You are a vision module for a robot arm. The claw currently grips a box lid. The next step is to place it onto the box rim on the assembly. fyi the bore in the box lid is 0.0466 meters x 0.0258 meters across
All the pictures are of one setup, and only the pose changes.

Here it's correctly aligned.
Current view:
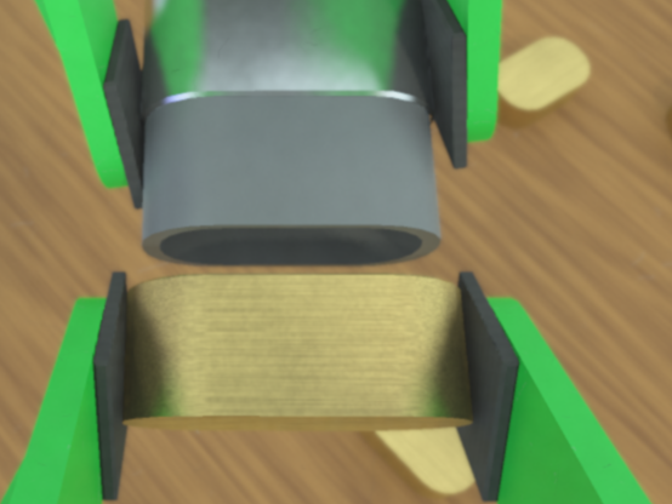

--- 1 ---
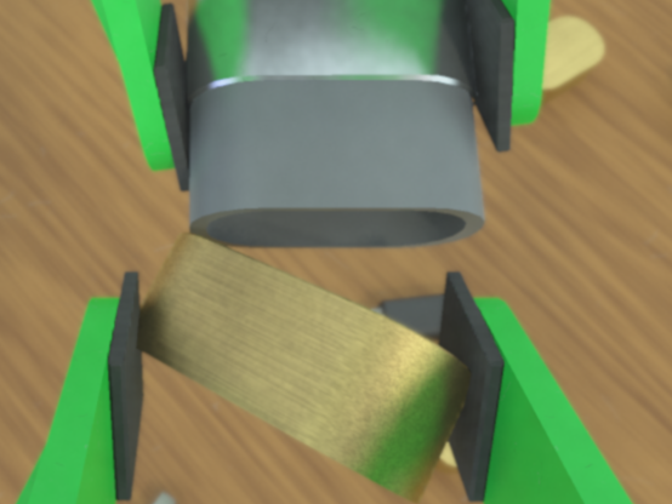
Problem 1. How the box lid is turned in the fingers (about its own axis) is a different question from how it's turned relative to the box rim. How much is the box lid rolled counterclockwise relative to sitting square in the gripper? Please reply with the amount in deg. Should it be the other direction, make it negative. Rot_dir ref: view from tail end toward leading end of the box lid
+30
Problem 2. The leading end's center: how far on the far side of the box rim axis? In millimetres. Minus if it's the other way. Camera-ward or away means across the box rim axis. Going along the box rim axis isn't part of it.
-2.4
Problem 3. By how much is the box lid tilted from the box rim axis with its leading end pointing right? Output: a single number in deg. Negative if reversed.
+29
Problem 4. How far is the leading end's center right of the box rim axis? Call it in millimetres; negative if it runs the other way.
-3.0
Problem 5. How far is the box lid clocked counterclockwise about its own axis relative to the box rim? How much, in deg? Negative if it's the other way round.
+28
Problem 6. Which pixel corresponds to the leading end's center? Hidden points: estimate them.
(318,302)
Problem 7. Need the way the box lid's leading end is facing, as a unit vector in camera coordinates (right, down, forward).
[0.47, -0.86, 0.21]
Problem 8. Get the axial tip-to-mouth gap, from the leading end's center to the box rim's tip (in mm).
11.8

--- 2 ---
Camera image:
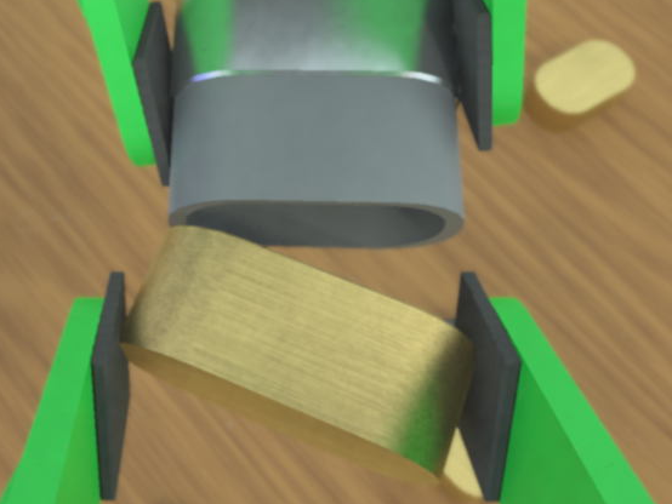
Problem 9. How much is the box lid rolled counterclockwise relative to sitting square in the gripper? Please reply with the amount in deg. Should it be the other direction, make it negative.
0
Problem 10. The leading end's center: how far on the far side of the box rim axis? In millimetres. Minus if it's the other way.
-0.2
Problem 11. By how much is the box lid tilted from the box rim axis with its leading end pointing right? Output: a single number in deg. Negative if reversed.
+20
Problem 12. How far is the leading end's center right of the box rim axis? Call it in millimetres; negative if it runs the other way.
+0.2
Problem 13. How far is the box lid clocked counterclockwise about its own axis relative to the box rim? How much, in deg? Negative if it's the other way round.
-2
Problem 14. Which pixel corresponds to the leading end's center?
(315,296)
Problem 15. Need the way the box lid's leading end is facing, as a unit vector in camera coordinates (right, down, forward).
[0.39, -0.85, 0.36]
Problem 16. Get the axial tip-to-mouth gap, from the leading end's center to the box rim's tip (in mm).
11.2
